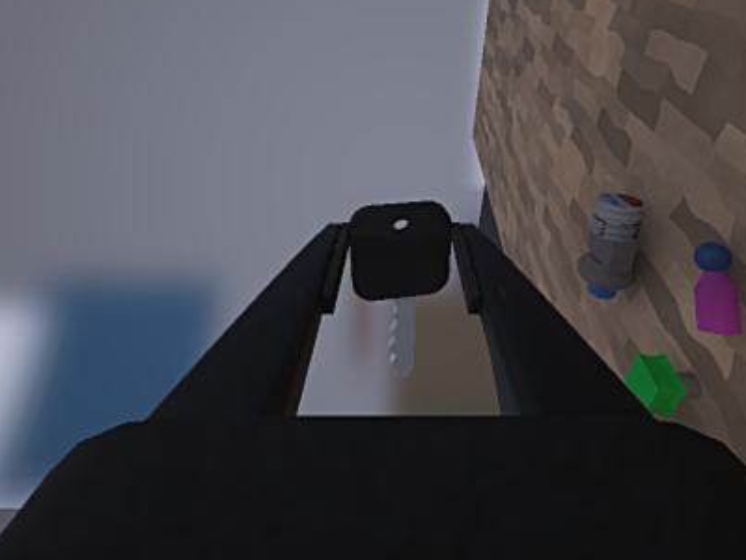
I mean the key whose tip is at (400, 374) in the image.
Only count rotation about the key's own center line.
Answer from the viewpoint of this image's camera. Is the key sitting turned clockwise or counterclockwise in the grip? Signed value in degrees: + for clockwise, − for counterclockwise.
-11
